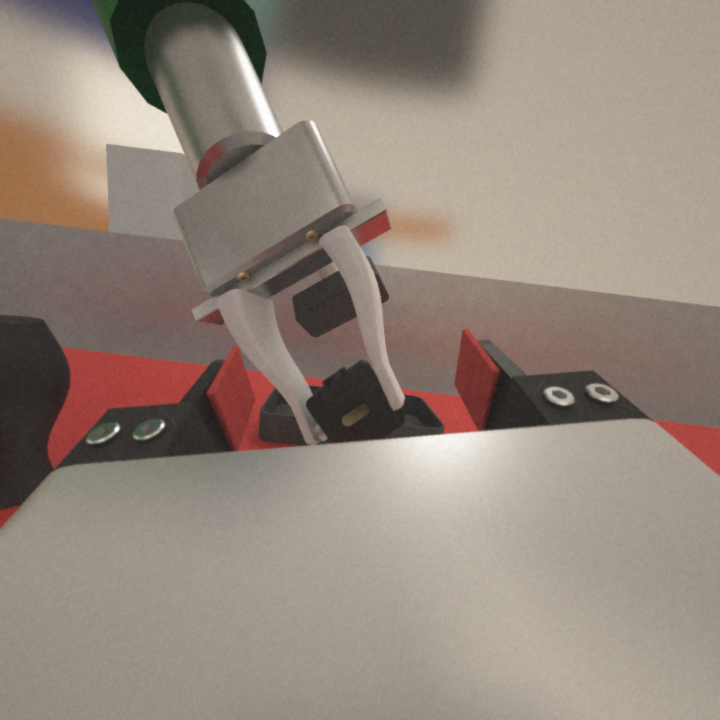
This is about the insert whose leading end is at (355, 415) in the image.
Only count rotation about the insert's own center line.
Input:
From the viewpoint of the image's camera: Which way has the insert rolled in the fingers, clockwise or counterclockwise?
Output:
counterclockwise
